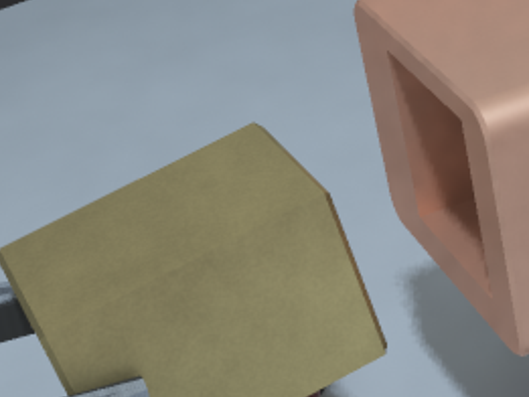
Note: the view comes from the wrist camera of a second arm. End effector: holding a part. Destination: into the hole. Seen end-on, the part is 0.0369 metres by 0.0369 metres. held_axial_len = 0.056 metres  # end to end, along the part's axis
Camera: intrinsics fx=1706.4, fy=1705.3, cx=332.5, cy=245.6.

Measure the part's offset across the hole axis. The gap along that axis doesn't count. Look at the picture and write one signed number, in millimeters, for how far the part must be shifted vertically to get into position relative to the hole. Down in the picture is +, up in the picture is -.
-4 mm

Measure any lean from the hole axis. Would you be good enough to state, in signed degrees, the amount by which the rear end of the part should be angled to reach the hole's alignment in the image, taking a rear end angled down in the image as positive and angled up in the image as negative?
-8°

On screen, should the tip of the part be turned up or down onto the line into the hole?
down

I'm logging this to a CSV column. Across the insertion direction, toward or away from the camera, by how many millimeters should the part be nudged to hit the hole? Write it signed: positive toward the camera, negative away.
3

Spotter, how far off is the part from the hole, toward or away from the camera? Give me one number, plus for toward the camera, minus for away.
-3 mm
